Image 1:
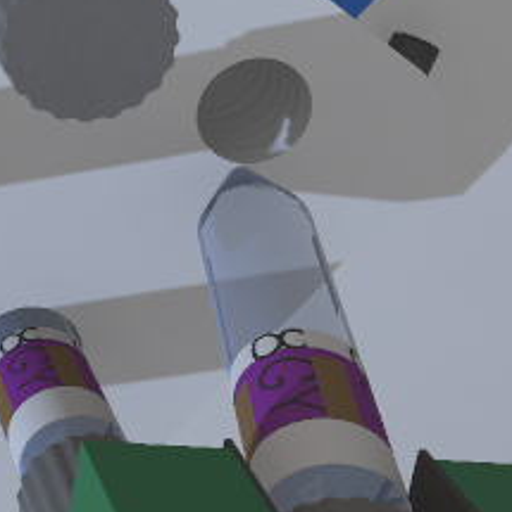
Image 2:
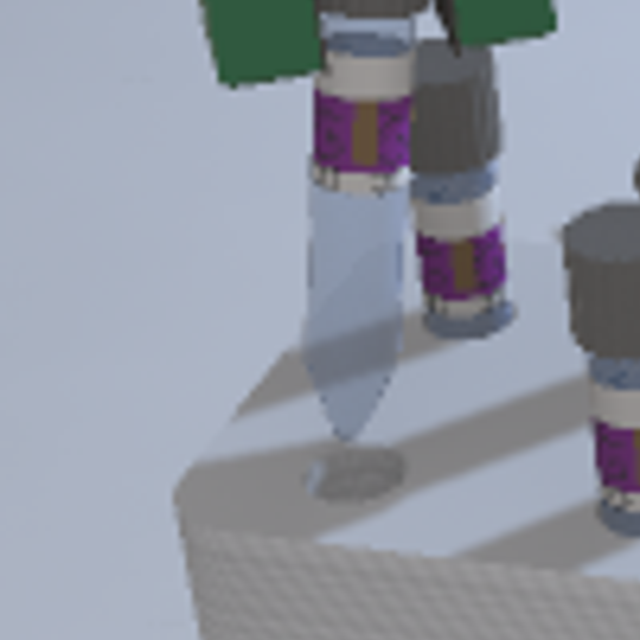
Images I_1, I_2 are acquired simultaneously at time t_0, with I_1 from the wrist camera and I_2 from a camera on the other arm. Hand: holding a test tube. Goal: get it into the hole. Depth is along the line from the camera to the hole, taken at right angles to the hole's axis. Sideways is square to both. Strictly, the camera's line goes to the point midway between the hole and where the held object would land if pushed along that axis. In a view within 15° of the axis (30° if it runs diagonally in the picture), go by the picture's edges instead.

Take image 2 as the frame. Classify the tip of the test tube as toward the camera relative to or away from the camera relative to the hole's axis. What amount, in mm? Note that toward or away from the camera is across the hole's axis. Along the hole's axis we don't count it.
away, 7.9 mm
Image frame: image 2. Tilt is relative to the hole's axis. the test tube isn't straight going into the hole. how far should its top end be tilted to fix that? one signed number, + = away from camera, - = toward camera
-9°
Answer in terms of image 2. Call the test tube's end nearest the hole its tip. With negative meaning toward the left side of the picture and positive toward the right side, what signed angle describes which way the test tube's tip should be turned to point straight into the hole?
+10°
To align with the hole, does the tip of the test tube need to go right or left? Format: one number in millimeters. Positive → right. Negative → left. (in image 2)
0.4
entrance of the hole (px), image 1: [254, 111]
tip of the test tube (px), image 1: [240, 177]
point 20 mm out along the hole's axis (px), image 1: [330, 189]
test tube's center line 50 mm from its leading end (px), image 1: [329, 499]
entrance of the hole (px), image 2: [356, 473]
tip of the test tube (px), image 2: [347, 437]
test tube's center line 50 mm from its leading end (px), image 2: [365, 62]
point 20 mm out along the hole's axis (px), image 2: [335, 339]
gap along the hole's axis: 0.5 mm
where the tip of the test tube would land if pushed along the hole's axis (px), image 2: [347, 440]
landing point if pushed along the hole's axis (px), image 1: [239, 175]
